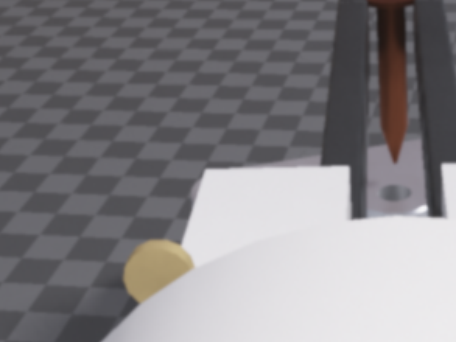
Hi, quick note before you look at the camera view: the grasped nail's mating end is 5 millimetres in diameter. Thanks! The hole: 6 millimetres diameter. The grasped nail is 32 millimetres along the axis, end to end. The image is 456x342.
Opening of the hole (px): [394, 192]
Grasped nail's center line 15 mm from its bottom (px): [392, 85]
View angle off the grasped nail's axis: 63 degrees
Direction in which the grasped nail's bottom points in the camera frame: [0.04, 0.94, 0.34]
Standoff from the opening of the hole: 0.38 cm
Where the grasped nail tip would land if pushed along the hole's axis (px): [395, 181]
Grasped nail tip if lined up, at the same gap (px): [393, 173]
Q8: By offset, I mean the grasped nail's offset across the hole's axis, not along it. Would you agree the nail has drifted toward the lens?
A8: No
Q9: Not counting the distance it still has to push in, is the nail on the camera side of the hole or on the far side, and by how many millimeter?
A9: On the far side, 4.0 mm.
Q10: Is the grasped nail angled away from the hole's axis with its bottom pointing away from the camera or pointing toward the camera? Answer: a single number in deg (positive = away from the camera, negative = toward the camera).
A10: 0
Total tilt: 0 degrees
